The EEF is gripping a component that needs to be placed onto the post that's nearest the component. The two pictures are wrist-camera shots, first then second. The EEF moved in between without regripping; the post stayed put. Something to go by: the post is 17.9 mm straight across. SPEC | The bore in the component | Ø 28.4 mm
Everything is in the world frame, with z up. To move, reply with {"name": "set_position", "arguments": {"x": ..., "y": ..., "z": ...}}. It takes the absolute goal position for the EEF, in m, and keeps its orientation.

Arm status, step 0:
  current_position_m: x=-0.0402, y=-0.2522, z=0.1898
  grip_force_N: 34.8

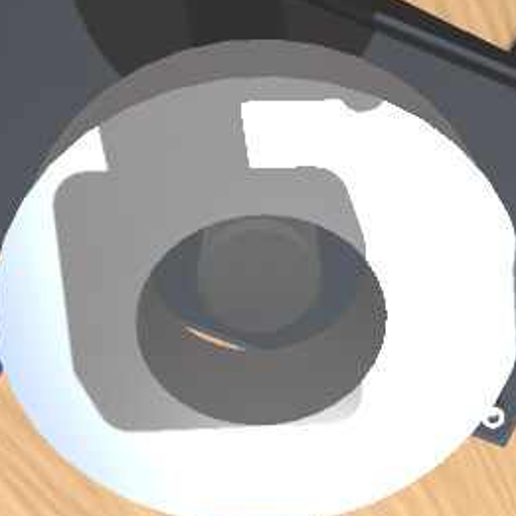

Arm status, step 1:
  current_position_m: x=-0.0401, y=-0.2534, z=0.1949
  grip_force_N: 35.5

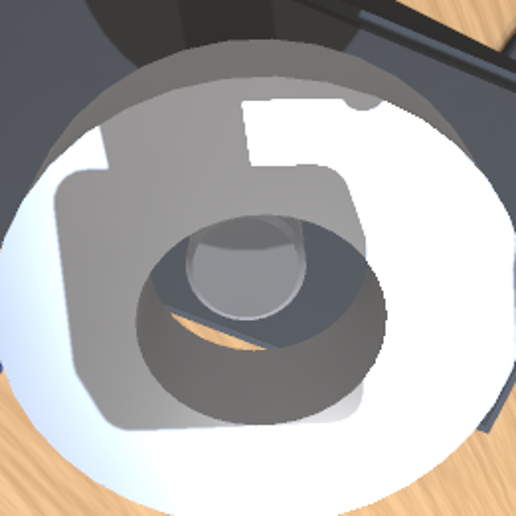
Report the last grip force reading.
35.5 N
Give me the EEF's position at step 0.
x=-0.0402, y=-0.2522, z=0.1898
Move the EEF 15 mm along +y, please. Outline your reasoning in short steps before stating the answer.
Now at x=-0.0401, y=-0.2534, z=0.1949
Move by x=0.0000, y=0.0150, z=0.0000
x: -0.0401 + 0.0000 = -0.0401
y: -0.2534 + 0.0150 = -0.2384
z: 0.1949 + 0.0000 = 0.1949
Answer: {"name": "set_position", "arguments": {"x": -0.0401, "y": -0.2384, "z": 0.1949}}
